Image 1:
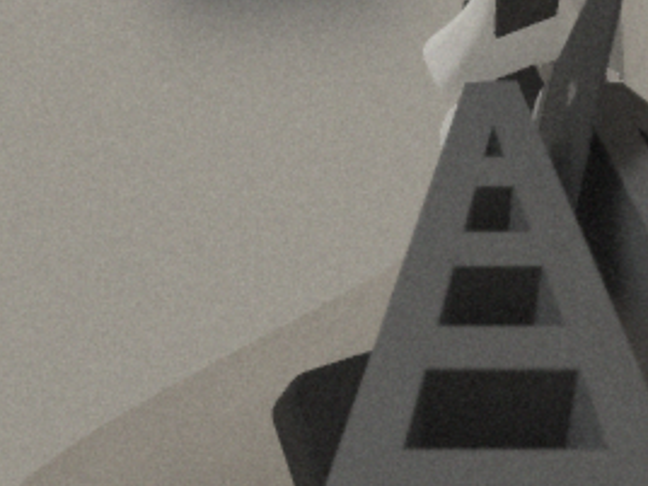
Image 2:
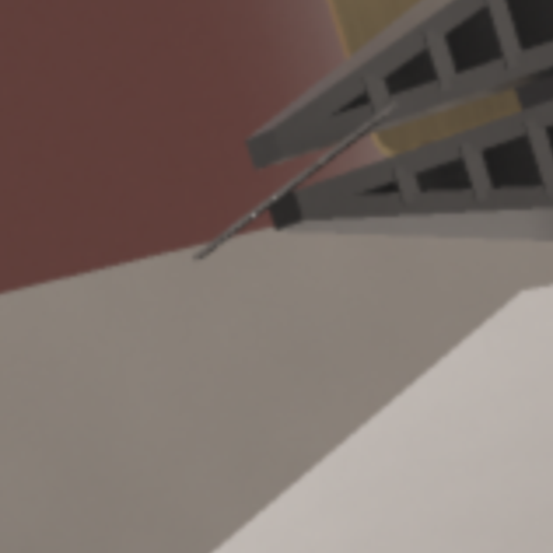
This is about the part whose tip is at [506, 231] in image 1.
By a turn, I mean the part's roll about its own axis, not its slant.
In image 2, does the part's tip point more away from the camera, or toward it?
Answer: toward
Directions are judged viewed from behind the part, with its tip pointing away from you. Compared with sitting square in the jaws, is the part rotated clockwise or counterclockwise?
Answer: clockwise
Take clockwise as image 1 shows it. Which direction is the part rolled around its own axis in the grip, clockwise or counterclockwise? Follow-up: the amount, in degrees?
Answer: 17 degrees clockwise
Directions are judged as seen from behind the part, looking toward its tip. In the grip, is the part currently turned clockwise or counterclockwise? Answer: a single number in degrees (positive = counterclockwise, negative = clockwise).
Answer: -17
